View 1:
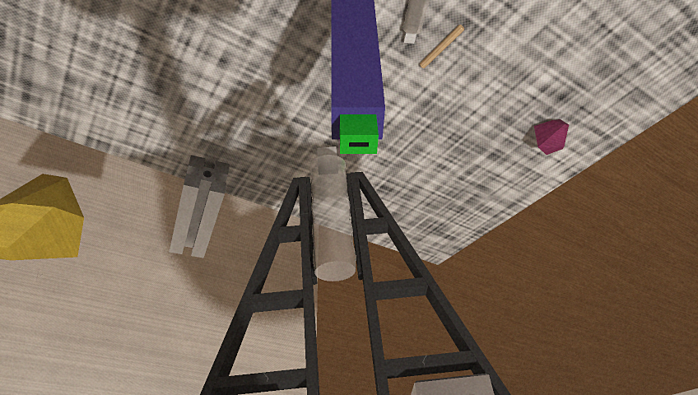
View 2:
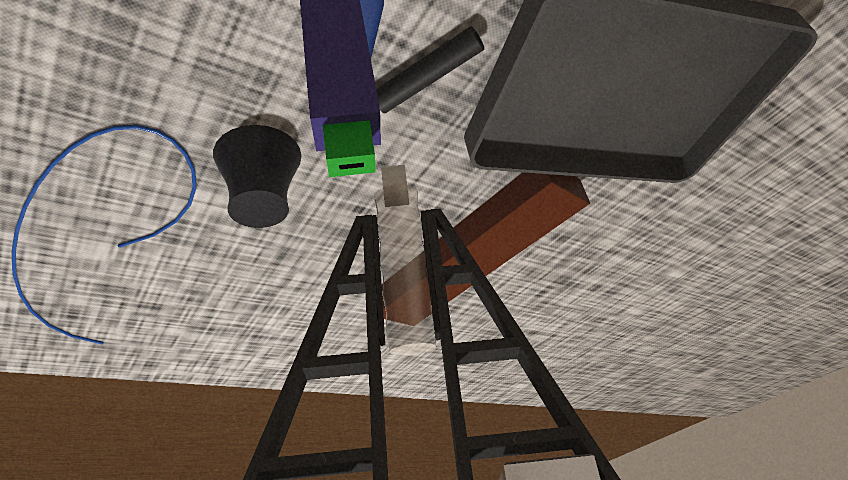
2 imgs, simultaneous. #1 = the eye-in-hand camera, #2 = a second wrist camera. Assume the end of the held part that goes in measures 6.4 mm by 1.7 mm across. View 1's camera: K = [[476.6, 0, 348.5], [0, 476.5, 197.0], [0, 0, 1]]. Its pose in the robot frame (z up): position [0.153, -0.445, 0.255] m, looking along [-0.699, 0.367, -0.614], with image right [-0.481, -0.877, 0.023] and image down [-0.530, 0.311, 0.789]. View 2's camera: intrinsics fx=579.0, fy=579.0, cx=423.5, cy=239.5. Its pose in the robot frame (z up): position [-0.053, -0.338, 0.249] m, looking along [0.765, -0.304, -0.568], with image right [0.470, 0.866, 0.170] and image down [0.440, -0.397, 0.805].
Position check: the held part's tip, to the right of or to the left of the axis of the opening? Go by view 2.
Right

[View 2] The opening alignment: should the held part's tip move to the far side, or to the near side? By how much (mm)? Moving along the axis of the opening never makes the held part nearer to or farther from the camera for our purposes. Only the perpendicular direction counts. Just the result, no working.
Near side, 0.4 mm

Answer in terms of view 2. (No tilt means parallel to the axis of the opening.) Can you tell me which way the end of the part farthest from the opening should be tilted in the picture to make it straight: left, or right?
Right

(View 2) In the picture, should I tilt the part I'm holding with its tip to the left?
Yes

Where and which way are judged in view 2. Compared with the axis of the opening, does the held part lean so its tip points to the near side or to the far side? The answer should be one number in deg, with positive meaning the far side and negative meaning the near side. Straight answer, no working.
-1
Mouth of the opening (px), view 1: (359, 144)
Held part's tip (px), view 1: (326, 149)
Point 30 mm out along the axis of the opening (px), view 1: (363, 209)
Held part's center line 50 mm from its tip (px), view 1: (335, 269)
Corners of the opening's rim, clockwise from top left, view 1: (349, 142), (369, 142), (368, 146), (349, 146)
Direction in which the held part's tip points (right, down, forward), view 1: [-0.08, -0.70, 0.71]
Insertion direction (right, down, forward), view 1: [-0.03, -0.71, 0.70]
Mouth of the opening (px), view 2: (351, 166)
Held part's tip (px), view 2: (393, 167)
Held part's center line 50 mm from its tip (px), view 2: (412, 346)
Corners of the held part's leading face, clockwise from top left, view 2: (380, 166), (404, 164), (404, 168), (381, 170)
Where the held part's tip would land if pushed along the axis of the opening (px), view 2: (391, 161)
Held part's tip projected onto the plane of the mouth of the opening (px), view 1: (326, 145)
